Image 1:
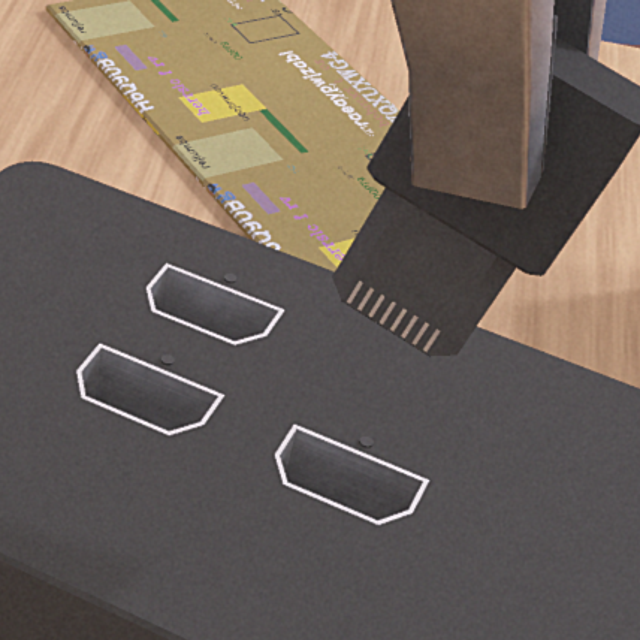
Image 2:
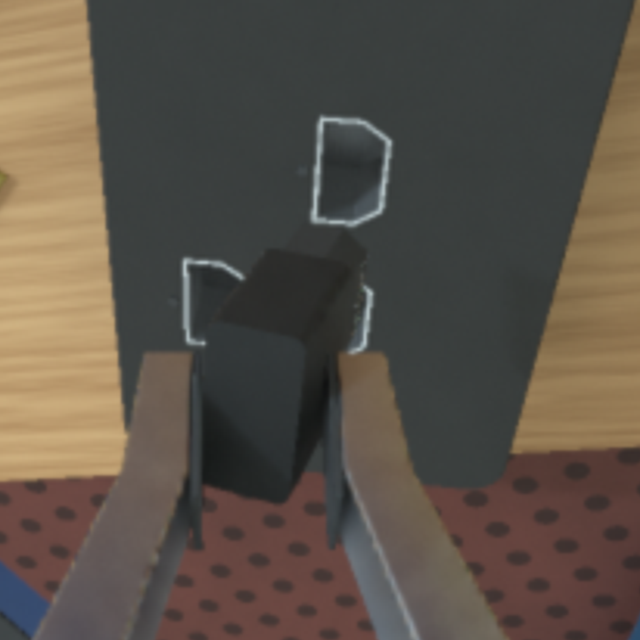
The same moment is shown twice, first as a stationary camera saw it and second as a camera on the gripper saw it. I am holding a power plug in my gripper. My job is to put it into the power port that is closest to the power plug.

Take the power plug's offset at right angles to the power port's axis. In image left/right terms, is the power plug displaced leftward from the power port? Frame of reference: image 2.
Yes
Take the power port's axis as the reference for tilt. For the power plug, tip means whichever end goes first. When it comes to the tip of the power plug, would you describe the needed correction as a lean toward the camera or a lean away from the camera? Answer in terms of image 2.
Toward
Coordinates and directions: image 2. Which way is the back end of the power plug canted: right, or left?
It's canted left.
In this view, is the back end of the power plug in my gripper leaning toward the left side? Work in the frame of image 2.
Yes
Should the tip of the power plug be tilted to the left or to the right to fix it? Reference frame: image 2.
The tip should be tilted to the left.
